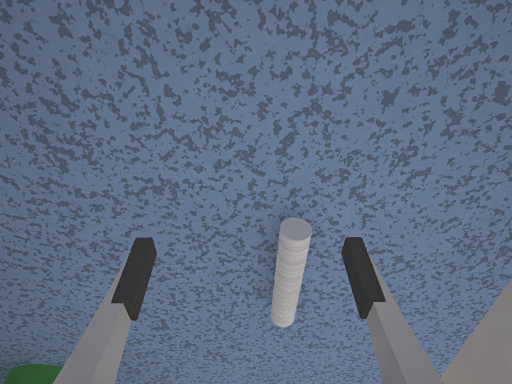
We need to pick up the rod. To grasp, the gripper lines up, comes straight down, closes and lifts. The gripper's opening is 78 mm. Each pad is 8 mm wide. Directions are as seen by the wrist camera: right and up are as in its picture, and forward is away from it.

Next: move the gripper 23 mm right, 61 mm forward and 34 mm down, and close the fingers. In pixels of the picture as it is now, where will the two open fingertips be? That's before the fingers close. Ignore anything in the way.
(225, 283) and (351, 282)

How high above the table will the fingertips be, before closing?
9 mm

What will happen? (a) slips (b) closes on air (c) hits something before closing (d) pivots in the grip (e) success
e
